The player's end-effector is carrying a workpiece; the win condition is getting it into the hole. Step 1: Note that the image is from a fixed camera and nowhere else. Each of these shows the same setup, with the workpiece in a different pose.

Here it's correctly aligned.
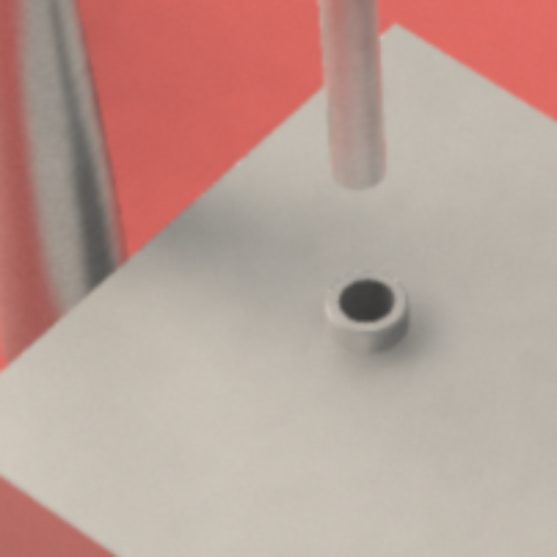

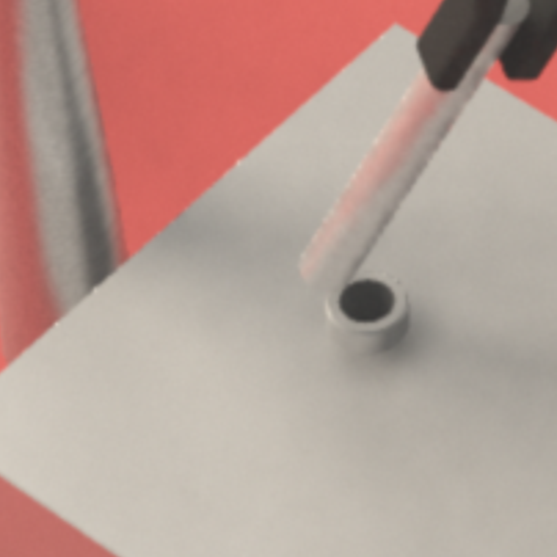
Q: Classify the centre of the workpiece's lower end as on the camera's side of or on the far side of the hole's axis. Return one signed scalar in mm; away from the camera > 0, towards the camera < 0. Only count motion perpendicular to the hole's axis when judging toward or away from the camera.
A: -1
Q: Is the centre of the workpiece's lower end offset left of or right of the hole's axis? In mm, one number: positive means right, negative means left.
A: -5
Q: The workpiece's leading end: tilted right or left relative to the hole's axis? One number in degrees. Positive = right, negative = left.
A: -20
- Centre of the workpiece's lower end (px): [325, 269]
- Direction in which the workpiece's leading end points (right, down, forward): [-0.40, 0.51, 0.77]

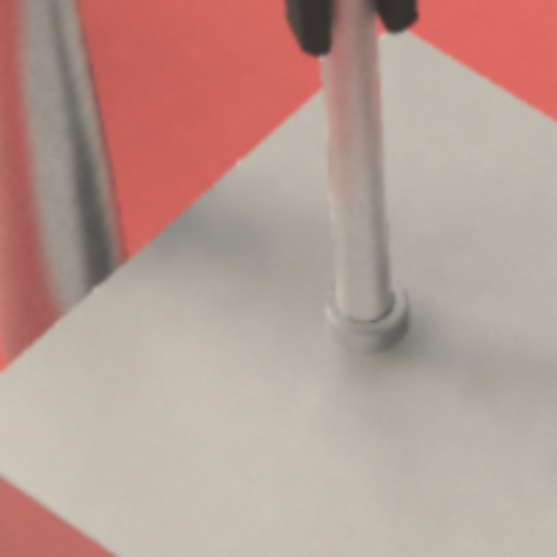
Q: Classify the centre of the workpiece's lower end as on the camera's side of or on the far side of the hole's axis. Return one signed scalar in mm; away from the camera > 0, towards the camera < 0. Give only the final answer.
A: -3
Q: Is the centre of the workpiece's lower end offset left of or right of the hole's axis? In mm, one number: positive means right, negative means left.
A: 0
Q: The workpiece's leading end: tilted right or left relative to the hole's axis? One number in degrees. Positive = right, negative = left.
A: 0
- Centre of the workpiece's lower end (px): [364, 299]
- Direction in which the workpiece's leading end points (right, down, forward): [-0.04, 0.66, 0.75]
